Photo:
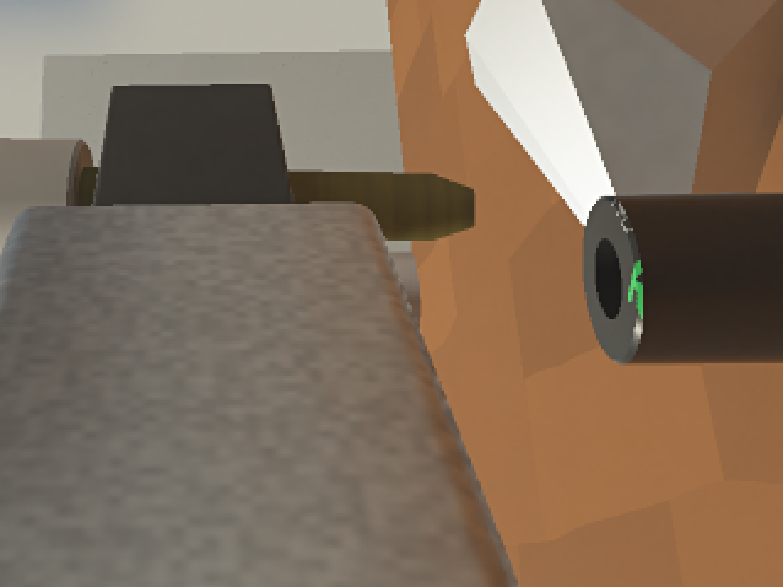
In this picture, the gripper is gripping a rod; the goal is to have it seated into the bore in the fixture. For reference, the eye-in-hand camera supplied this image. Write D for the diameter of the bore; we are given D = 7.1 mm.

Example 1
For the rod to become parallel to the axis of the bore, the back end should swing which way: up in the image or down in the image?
down

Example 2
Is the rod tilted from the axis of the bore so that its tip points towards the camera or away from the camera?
towards

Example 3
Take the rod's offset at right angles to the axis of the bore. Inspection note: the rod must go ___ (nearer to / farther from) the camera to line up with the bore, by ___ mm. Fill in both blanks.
Nearer to, 11.6 mm

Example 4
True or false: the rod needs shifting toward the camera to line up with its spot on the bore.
True

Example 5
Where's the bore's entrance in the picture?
(607, 278)

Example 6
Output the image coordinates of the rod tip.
(473, 207)

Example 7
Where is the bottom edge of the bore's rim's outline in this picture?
(611, 319)

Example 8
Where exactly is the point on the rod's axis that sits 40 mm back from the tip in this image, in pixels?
(82, 199)

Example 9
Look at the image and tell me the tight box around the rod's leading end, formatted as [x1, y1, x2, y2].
[471, 188, 475, 227]

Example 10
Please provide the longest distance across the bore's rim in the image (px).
81 px

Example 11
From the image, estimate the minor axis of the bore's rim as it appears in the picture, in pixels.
26 px

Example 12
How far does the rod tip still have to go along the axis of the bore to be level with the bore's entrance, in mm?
9.0 mm

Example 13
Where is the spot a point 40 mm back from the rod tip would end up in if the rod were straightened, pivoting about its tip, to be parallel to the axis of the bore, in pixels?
(75, 212)

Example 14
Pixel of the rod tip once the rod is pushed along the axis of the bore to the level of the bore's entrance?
(563, 206)
